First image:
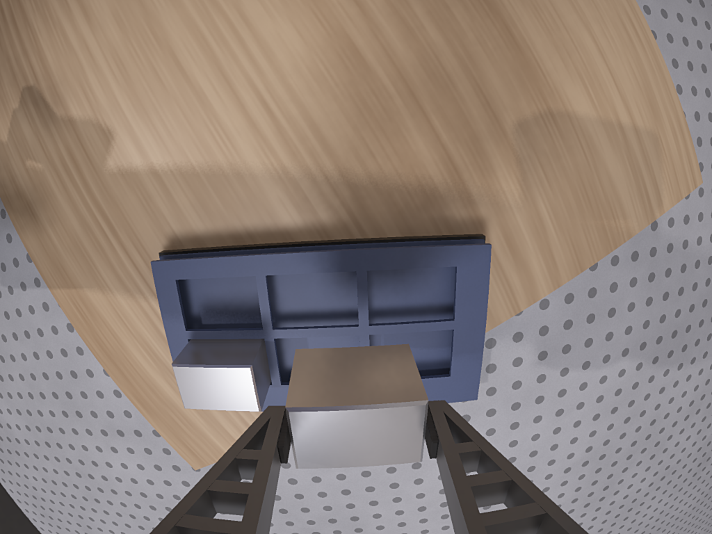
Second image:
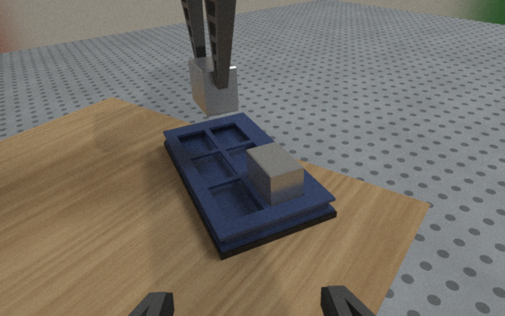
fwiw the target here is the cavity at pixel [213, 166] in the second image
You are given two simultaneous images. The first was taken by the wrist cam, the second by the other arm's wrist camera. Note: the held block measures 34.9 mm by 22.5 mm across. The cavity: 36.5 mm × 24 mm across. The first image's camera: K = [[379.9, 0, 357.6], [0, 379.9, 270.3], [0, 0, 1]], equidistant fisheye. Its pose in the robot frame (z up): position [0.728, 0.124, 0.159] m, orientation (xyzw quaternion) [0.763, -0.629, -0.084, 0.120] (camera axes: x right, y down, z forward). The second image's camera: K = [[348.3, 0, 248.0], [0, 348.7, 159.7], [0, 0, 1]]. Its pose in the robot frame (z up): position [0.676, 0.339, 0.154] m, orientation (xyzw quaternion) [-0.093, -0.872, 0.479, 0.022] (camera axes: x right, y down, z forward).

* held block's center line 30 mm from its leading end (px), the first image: x=358, y=439
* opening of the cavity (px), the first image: x=312, y=301
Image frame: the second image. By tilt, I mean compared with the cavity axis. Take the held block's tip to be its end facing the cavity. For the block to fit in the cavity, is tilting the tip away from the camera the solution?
Yes
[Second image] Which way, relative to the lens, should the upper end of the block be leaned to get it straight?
Toward the lens
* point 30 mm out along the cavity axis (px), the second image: x=208, y=129
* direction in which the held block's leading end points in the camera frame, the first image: [-0.05, -0.31, 0.95]
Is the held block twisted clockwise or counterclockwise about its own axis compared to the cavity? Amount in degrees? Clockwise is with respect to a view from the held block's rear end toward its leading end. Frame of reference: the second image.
clockwise, 1°
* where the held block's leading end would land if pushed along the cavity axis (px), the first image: x=352, y=324
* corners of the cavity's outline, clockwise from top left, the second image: x=190, y=158, x=220, y=150, x=238, y=174, x=205, y=184
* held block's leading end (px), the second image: x=215, y=105
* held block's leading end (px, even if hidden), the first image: x=353, y=375
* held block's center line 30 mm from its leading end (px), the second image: x=211, y=62
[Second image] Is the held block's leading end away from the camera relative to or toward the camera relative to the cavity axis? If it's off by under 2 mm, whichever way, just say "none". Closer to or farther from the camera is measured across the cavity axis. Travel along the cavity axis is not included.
away
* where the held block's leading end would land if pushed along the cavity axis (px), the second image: x=220, y=152
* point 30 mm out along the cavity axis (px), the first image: x=304, y=334
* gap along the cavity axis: 39 mm
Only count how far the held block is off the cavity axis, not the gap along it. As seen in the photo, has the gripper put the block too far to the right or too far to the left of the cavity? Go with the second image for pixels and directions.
It has put it too far to the right.
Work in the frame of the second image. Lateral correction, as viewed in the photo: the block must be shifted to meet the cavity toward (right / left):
Left
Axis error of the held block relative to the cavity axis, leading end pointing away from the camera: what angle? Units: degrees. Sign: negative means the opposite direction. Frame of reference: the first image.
-1
